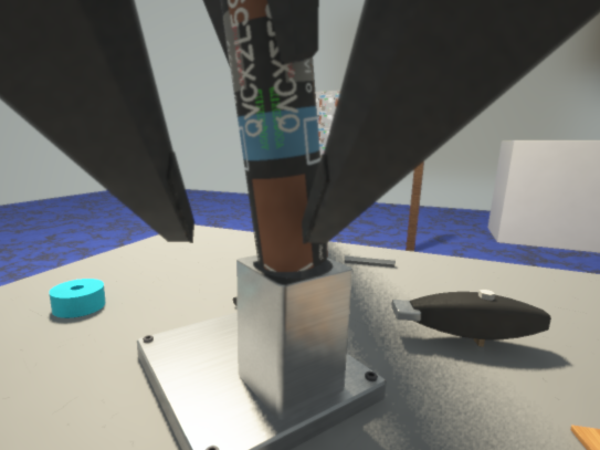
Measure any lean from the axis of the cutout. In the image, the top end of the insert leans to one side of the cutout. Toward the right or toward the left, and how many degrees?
Toward the left, 7°
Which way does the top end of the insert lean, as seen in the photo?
Left
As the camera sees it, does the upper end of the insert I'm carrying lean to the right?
No
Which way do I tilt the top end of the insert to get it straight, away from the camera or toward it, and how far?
Away from the camera, 5 degrees
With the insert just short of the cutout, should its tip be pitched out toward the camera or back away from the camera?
Out toward the camera
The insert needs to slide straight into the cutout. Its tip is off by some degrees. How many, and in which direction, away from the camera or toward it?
5 degrees, away from the camera.
